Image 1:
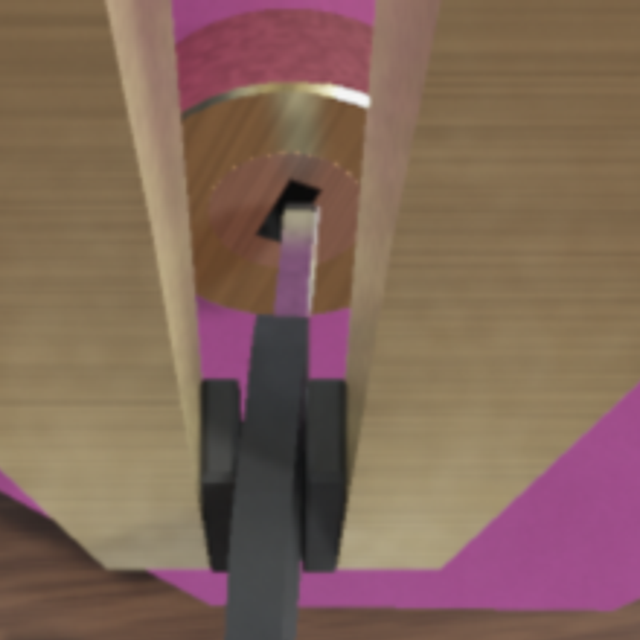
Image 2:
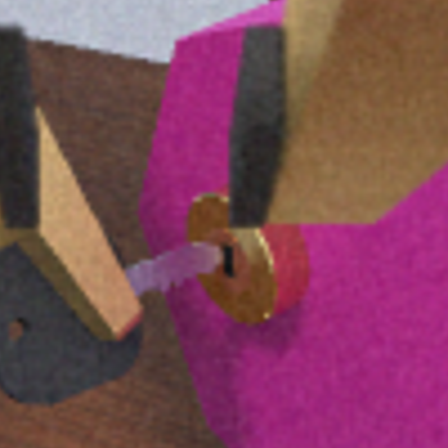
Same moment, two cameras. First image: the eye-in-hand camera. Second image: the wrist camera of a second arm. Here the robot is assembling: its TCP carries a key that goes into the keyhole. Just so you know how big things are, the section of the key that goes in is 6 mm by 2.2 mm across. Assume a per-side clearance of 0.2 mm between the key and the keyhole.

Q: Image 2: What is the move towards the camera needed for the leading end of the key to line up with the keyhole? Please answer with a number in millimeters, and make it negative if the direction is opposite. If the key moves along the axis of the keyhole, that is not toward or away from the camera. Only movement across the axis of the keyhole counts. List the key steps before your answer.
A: Image 2: leading end at (218, 253), keyhole at (228, 260)
Image 1: leading end at (302, 213), keyhole at (288, 212)
Let g be the gap along the axis, d the offset away from image 2's camera, and s the offset downward in image 2
s ≈ -1.9 mm
In image 2 it looks 1.1 mm out along the axis: 0.85 g + 0.53 d = 1.1
In image 1 it looks 1.1 mm across the axis (right is positive): -0.98 d + 0.2 s = 1.1
Solving: g = 2.2 mm, d = -1.5 mm
=> -1.5

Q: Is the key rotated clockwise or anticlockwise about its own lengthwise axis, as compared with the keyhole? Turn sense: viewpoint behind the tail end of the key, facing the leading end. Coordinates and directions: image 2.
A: Anticlockwise

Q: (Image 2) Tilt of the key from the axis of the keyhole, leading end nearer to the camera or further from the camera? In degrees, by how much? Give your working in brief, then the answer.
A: Leading end at (218, 253)
30 mm back along its center line: (68, 310)
If it were straight, that would be at (77, 319)
The difference has a component of 5.0 px further from the camera
At about 2.8 px/mm, that's 5.0 / 2.8 = 1.8 mm
Its tail end leans asin(1.8 / 30) = 3° that way, so its leading end points nearer to the camera
=> Nearer, 3°
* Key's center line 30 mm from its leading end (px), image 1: (272, 538)
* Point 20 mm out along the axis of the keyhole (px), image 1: (288, 425)
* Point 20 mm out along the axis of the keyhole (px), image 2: (136, 304)
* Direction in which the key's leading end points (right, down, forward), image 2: [0.84, -0.34, 0.42]
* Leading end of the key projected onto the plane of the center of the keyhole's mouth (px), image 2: (228, 248)
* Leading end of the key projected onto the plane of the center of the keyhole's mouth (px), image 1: (302, 191)

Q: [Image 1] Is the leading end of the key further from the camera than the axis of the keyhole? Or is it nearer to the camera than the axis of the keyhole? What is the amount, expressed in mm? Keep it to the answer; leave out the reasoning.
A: Nearer, 2.2 mm

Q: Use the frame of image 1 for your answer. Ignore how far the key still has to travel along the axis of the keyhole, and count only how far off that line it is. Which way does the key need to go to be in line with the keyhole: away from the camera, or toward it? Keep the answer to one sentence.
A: It needs to go away from the camera.
